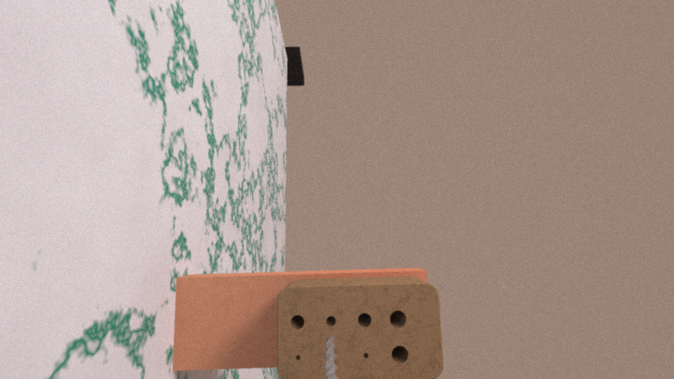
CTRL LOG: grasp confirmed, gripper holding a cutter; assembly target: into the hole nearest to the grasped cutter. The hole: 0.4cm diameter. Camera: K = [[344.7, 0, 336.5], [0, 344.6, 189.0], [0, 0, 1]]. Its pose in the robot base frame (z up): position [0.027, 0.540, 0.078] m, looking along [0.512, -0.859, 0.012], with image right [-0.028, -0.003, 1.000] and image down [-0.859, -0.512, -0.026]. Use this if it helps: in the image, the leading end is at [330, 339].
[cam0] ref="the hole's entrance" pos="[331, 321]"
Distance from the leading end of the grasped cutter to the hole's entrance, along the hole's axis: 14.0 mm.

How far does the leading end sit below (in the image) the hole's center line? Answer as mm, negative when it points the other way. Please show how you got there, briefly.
Leading end at [330, 339], hole at [331, 321]
Gap along the axis ≈ 14.0 mm
Pushed straight in, it lands at [331, 329]
Its miss has a component of 8.5 px down in the image
Scale that way ≈ 2.55 px/mm
Offset = 8.5 / 2.55 = 3.3 mm
So: 3.3
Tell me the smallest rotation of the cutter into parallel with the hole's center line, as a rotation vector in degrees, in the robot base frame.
[-1, 0, -2]
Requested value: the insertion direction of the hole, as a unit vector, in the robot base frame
[0.38, -0.93, 0.00]
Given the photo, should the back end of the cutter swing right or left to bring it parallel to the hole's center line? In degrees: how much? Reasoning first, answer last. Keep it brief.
Leading end at [330, 339]
30 mm back along its center line: [331, 372]
If it were straight, that would be at [329, 368]
The difference has a component of 1.8 px right
At about 3.52 px/mm, that's 1.8 / 3.52 = 0.5 mm
Its back end leans asin(0.5 / 30) = 1° that way, so its leading end points left
So: Left, 1°
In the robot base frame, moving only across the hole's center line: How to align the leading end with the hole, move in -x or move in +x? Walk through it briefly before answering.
Move right ≈ 0.0 mm, along [-0.03, -0.01, 1.00]
Move down in the image ≈ -3.4 mm, along [-0.93, -0.38, -0.03]
x: 0.0 × -0.03 + -3.4 × -0.93 = 3.2 mm
So: +x
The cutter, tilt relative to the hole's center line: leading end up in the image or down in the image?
Up
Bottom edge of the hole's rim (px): [331, 326]
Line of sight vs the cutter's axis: 17°
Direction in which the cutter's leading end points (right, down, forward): [-0.02, 0.12, 0.99]
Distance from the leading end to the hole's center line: 3.4 mm
